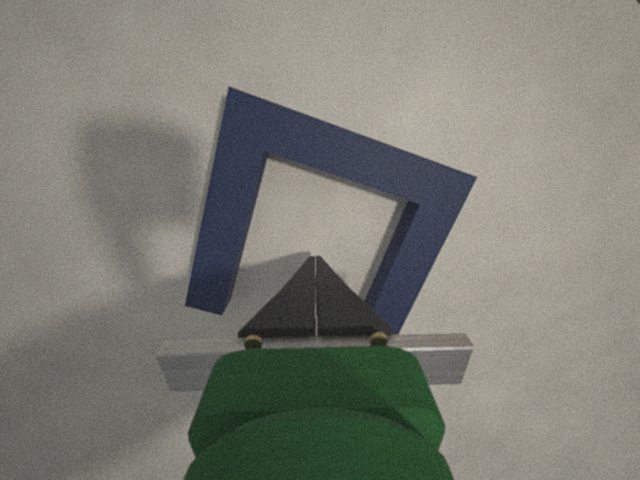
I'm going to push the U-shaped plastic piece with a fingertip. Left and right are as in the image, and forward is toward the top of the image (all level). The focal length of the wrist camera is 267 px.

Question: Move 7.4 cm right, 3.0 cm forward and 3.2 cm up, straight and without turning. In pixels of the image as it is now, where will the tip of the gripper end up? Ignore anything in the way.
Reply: (521, 214)

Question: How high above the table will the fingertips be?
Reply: 4.2 cm

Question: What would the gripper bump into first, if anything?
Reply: Nothing
